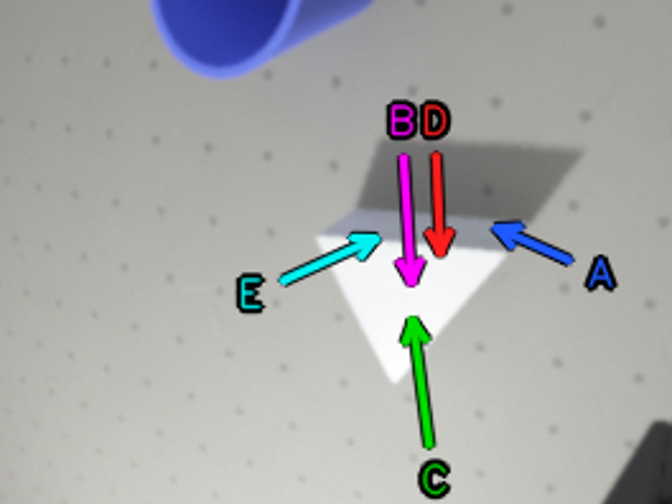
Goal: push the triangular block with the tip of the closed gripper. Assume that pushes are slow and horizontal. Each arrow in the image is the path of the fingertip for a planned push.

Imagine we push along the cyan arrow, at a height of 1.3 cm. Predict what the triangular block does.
It slides, and turns clockwise by about 25° (seen from above).
